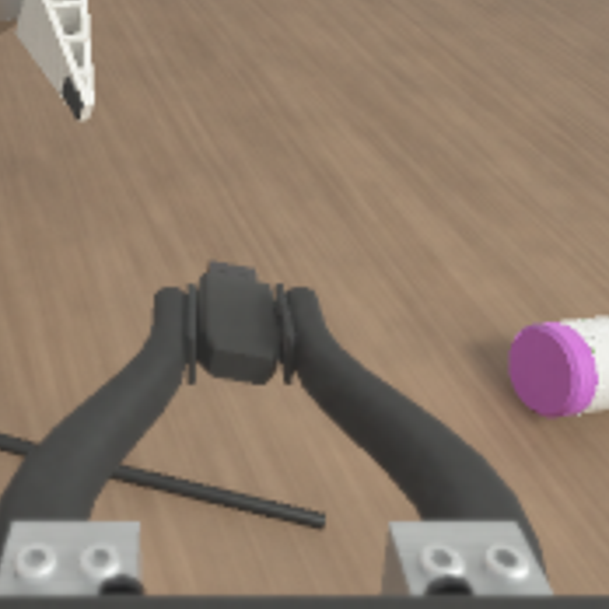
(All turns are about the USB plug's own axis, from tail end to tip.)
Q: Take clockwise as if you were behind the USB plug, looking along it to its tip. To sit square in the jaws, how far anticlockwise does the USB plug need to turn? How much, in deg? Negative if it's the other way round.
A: 11
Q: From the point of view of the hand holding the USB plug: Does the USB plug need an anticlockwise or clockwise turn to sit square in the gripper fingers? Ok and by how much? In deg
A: 11° anticlockwise
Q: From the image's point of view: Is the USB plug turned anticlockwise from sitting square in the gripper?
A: no
